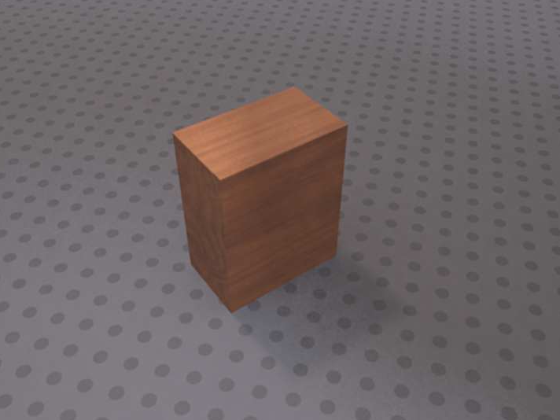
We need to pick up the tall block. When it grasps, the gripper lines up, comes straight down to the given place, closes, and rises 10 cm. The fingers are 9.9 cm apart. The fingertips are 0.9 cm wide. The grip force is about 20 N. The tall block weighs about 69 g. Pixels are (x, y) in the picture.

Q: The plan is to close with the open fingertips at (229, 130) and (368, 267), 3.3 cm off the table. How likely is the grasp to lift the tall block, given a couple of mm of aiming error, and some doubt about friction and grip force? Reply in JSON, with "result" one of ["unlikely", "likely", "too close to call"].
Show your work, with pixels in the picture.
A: Way in: clear.
The fingers overlap it by 3.5 cm from their tips.
Width at the pads: 3.1 cm
Once gripped, the pads press on it head-on.
Weight: about 69 g
Center of mass: (262, 200), 1.3 cm horizontally from the middle of where it's gripped
The pads can hold that.
Answer: {"result": "likely"}
